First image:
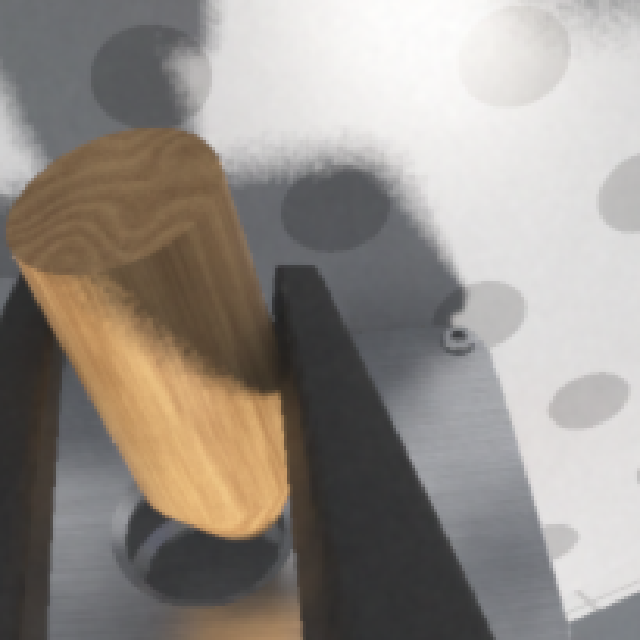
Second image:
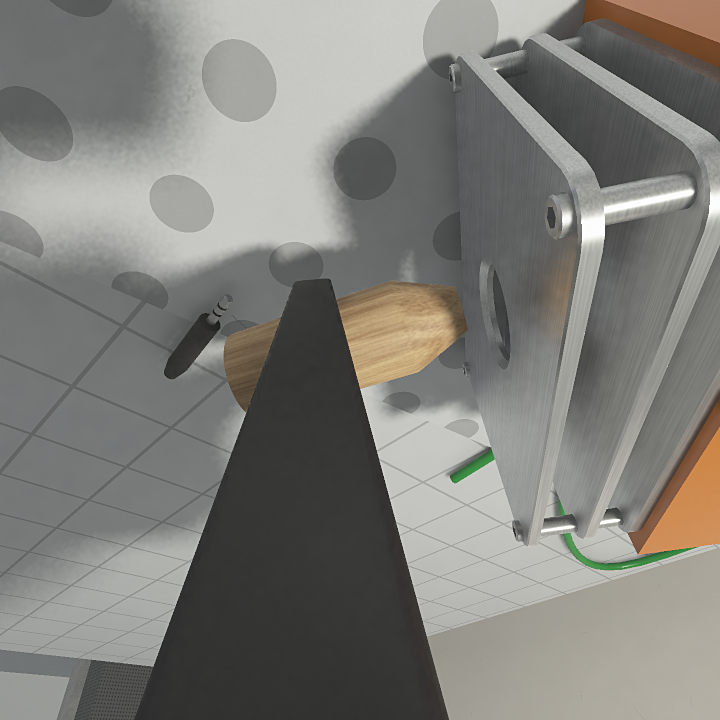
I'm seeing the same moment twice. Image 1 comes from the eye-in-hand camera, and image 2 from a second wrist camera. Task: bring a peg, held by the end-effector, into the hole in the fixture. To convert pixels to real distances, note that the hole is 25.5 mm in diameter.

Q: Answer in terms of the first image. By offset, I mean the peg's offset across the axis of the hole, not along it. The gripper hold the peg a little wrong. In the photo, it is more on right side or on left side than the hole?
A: Right side
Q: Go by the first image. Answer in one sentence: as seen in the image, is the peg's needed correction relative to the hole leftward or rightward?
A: Its needed correction is leftward.
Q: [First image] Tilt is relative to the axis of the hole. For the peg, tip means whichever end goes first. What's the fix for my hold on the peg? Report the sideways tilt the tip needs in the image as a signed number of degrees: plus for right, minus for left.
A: -9°
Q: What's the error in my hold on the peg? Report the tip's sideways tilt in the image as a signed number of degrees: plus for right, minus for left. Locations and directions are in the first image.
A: 9°
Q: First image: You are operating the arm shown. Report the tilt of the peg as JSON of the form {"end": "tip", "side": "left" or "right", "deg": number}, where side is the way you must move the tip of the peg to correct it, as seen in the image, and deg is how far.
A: {"end": "tip", "side": "left", "deg": 9}
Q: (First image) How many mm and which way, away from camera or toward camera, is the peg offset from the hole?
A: 4.3 mm toward the camera.
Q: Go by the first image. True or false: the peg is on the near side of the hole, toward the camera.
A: True
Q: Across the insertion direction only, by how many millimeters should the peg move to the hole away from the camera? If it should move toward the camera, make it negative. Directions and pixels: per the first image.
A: +4.3 mm
